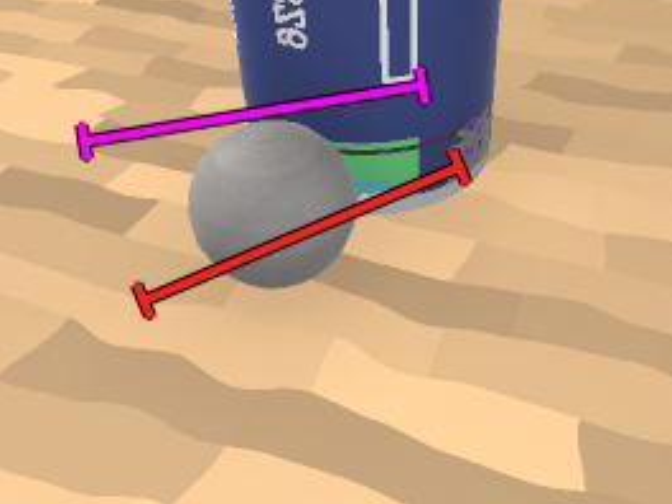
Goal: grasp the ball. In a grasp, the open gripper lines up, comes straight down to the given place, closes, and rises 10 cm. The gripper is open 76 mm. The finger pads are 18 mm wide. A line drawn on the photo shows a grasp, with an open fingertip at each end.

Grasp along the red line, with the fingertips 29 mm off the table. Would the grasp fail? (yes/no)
yes
